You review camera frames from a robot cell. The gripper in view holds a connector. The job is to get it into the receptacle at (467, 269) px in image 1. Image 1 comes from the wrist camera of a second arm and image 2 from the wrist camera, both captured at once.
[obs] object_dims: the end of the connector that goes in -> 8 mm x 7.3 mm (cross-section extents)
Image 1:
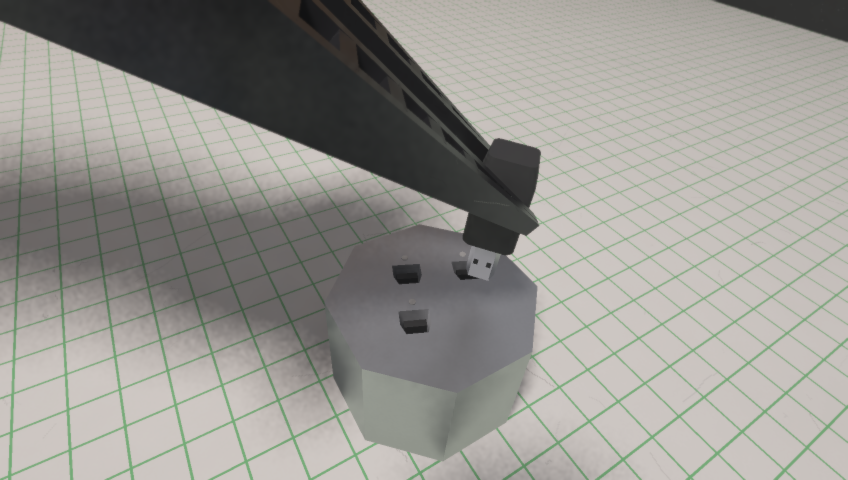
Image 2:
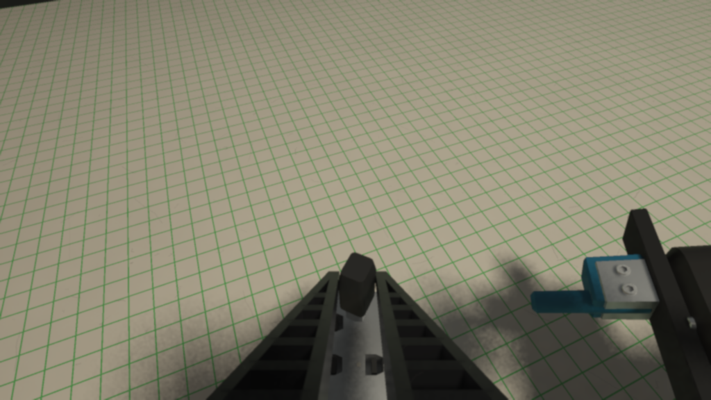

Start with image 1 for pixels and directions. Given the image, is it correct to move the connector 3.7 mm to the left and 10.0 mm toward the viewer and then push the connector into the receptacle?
Not yet. That move goes the wrong way. Tilt the connector's upper end 4° to the left, pivoting on its leading end. Roll it 25° anticlockwise, as seen from its upper end. Move the connector 3.7 mm to the left and 10.0 mm away from the viewer. Then slide it straight in.
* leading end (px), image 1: (480, 269)
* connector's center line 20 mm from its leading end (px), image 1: (497, 213)
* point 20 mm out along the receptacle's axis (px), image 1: (476, 220)
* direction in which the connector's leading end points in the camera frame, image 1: [-0.14, 0.76, 0.64]
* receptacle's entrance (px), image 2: (334, 322)
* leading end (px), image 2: (357, 313)
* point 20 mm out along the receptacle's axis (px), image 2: (332, 304)
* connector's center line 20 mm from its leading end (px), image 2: (357, 290)
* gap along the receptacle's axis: 11.1 mm
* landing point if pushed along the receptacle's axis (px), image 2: (357, 322)
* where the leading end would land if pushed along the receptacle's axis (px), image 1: (474, 296)
